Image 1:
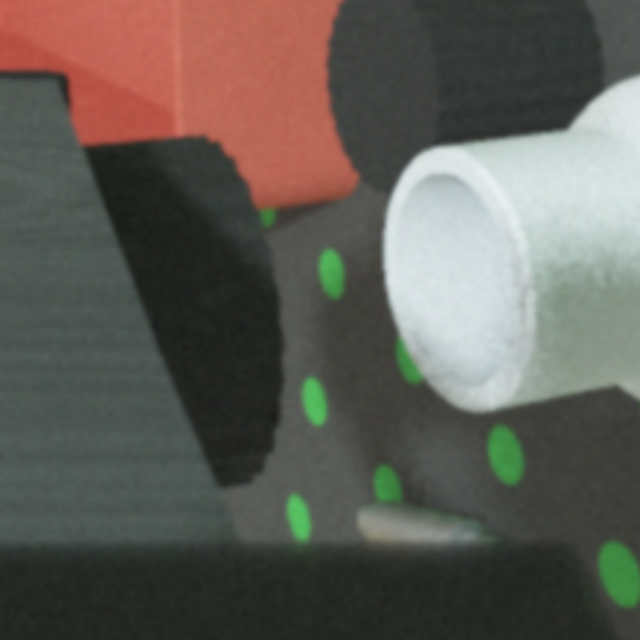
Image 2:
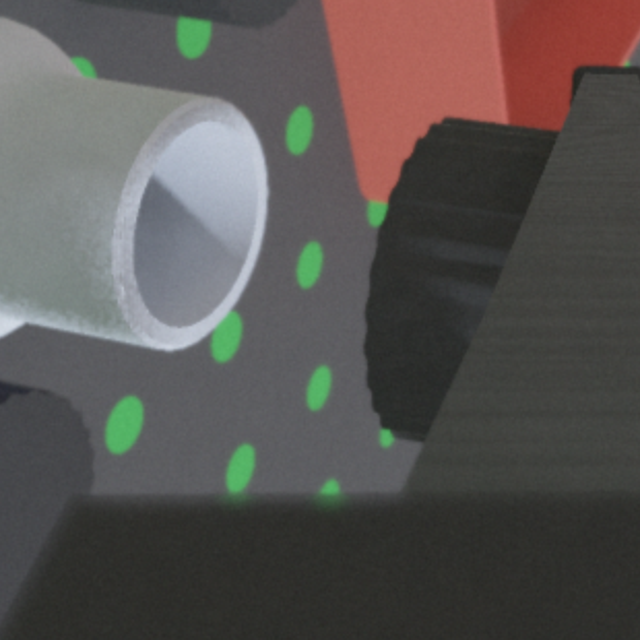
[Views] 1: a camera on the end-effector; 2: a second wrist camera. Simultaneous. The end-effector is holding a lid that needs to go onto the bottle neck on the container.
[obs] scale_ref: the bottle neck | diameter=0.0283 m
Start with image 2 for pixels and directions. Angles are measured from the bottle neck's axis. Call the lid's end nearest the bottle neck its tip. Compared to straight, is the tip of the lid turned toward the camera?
Yes
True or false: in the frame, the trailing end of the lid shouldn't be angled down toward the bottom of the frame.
False
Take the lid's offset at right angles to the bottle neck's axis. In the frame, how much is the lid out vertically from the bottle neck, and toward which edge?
1 mm, toward the bottom edge
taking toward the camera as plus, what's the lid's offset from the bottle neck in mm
-1 mm
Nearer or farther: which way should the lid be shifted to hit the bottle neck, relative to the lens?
Nearer
